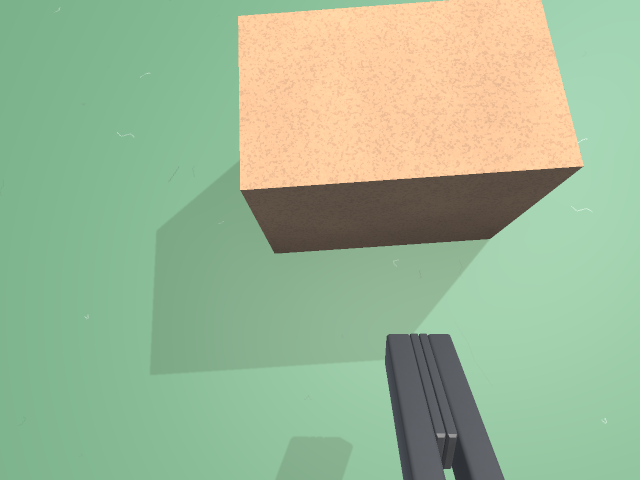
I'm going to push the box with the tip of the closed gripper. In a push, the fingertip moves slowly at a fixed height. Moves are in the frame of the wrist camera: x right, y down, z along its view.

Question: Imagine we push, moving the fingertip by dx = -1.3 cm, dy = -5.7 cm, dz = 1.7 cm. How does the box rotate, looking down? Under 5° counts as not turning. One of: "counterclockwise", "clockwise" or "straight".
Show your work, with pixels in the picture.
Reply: The push goes from (416, 348) to (363, 157).
In the picture, it goes mostly up.
The center of mass is at (384, 145). Projected to the push's height, it's at (388, 131).
The push's line passes left of the center of mass.
Pushing up, left of the center of mass, turns it clockwise.
Answer: clockwise
